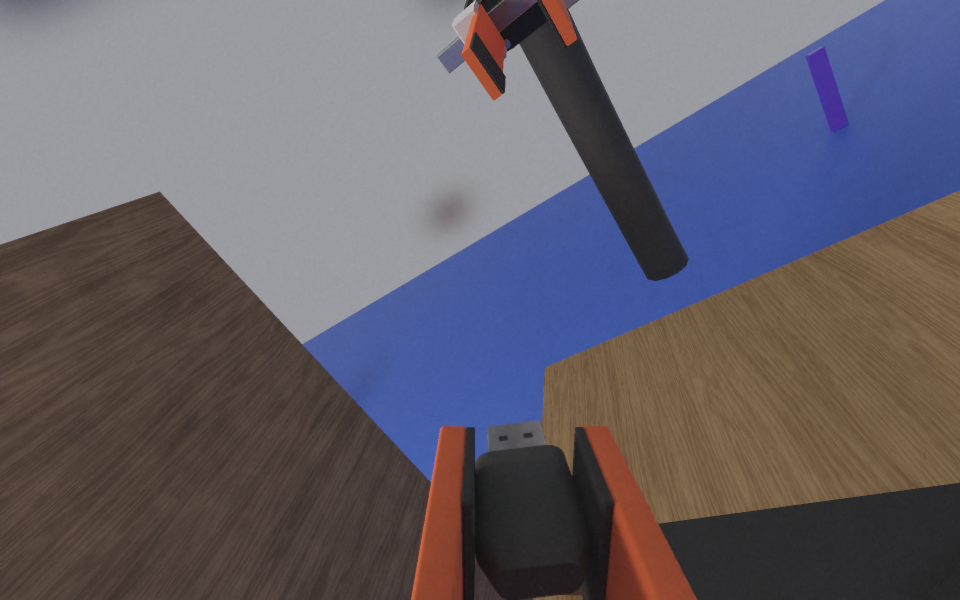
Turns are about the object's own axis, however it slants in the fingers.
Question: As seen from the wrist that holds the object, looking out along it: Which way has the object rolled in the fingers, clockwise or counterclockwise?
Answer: counterclockwise

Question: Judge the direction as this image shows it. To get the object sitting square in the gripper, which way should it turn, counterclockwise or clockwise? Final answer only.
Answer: clockwise

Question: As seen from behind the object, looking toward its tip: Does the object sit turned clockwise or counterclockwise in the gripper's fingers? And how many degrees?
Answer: 7 deg counterclockwise

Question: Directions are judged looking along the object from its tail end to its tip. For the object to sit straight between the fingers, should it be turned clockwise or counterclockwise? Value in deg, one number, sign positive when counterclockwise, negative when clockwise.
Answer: -7

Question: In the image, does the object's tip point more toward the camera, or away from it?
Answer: away
